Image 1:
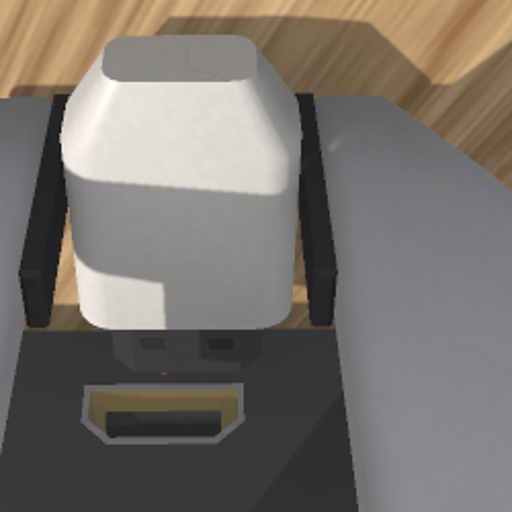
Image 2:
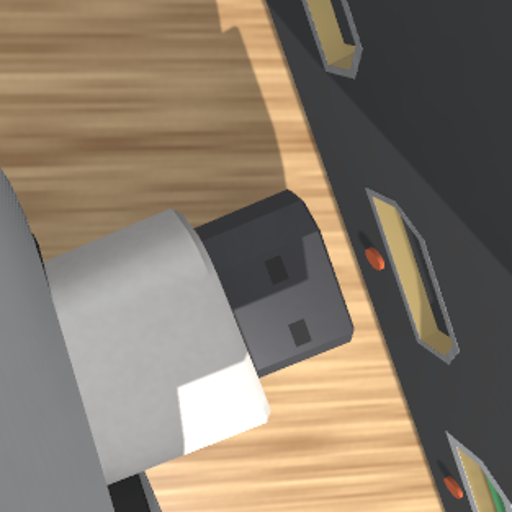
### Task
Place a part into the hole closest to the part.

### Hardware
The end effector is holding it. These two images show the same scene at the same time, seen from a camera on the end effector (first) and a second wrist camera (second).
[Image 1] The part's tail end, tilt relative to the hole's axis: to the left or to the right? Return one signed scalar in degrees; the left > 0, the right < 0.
-1.1

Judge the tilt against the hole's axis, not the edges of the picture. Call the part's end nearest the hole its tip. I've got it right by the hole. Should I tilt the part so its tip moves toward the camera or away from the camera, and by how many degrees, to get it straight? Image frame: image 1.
Tip away from the camera, 6.6°

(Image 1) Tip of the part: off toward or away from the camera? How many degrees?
Toward, 6.6°

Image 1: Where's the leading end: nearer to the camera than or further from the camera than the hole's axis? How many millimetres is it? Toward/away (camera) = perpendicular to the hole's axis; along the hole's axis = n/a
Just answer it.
further, 2.9 mm

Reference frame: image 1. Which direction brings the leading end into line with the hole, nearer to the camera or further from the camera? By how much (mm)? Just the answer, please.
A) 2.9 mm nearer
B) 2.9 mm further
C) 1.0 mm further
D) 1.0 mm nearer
A

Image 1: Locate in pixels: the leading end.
[188, 354]

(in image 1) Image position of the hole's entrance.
[162, 413]

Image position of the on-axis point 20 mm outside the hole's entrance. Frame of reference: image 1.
[152, 291]

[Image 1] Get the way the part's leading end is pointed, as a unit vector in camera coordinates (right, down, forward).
[0.01, 0.82, 0.57]

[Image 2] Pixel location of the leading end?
[326, 269]

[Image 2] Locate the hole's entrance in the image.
[416, 281]

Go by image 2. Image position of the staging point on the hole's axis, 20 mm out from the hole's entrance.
[192, 392]

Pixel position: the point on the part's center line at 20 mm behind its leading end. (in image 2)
[102, 361]

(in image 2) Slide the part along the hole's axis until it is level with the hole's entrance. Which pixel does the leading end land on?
[383, 241]

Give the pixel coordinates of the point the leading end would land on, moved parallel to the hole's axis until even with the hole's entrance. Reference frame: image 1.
[189, 383]
